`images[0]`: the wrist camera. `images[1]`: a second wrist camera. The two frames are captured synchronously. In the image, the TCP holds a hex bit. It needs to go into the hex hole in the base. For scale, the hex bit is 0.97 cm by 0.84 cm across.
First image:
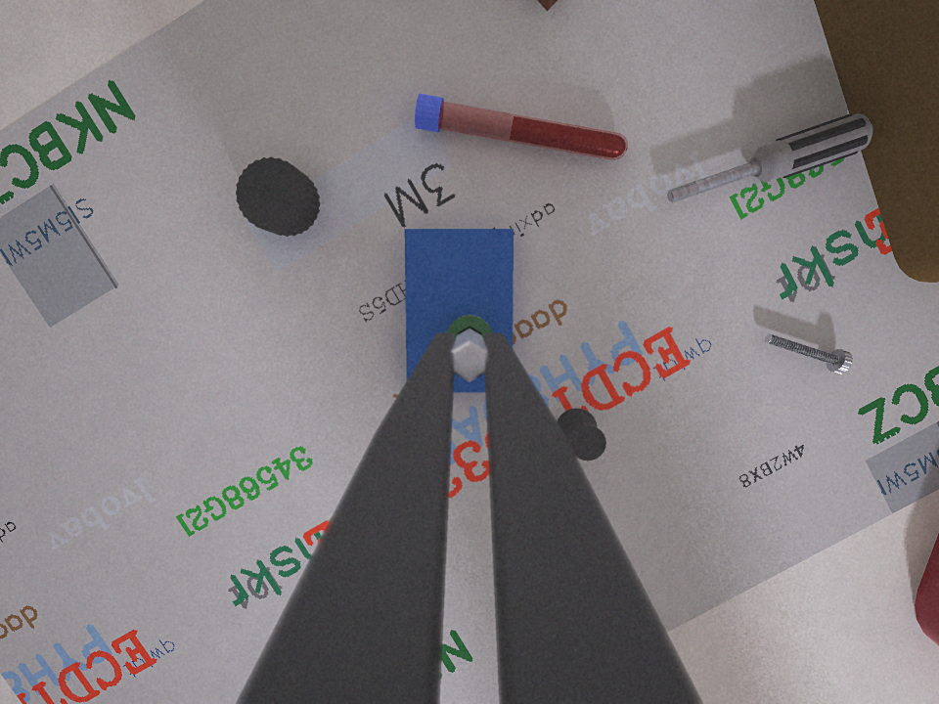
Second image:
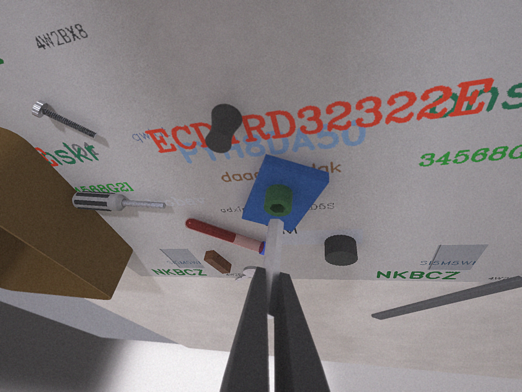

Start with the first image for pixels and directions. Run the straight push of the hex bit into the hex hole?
Yes. It's lined up and straight, so guide it straight in.
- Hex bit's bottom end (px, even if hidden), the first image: (469, 342)
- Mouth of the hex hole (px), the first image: (469, 340)
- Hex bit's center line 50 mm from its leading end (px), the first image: (469, 359)
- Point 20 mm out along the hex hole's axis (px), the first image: (469, 345)
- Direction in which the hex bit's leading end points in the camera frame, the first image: [0.00, -0.10, 0.99]
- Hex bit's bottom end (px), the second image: (276, 222)
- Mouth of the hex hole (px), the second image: (277, 208)
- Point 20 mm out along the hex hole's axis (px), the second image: (274, 236)
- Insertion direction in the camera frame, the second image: [0.12, -0.77, 0.62]
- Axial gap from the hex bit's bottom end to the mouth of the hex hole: 10.2 mm
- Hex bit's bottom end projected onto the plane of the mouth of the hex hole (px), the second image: (277, 208)
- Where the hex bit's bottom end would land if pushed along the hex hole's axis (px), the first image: (469, 340)
